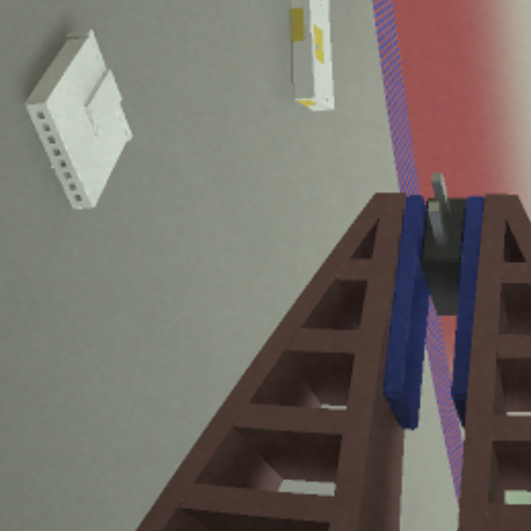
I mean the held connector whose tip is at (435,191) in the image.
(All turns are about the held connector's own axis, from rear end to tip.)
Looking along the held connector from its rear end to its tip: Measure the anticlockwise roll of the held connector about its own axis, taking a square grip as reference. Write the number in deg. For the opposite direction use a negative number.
0

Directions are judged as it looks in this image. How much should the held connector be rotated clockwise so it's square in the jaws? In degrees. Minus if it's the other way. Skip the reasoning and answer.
0
